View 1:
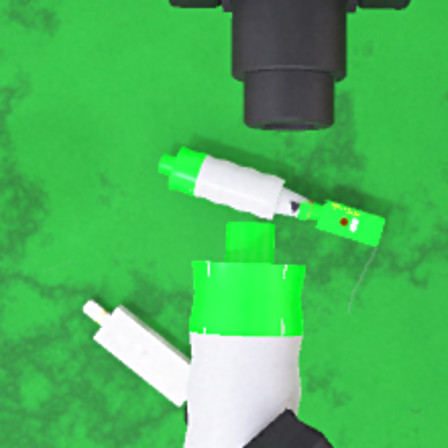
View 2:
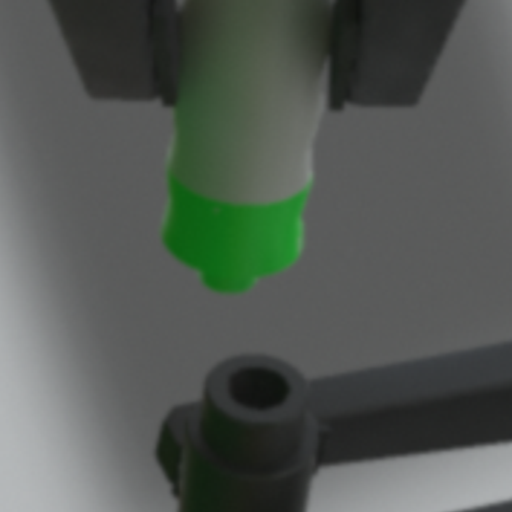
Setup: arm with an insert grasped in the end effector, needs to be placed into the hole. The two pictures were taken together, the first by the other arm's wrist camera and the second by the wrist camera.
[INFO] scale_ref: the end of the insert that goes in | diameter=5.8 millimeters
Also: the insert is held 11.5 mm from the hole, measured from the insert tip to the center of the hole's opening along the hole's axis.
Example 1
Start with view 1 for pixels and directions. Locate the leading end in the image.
[251, 223]
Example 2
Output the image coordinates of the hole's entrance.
[288, 126]
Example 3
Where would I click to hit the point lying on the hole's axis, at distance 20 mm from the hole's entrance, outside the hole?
[287, 295]
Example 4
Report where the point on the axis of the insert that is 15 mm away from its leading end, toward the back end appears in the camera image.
[245, 350]
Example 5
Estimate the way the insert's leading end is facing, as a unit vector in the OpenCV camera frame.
[0.03, -0.99, 0.14]
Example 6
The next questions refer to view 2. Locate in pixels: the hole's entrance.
[257, 387]
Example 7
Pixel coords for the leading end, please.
[227, 276]
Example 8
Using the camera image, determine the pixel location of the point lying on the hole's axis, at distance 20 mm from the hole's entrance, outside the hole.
[278, 229]
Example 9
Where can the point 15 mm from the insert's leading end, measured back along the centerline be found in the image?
[241, 145]
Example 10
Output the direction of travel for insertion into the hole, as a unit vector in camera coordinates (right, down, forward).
[-0.11, 0.78, 0.62]
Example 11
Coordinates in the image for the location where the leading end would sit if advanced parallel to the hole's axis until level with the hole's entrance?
[217, 364]
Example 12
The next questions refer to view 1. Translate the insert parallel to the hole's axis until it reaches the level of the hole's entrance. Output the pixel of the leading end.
[252, 128]
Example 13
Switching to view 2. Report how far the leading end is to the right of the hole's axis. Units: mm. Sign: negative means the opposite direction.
-4
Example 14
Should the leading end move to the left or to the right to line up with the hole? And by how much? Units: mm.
4 mm right
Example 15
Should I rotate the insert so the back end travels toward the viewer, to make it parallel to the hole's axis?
yes
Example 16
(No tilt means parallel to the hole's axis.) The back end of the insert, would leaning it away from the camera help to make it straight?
No
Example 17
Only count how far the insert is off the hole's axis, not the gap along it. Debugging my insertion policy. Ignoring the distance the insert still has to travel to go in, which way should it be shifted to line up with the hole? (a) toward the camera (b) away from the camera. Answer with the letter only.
a
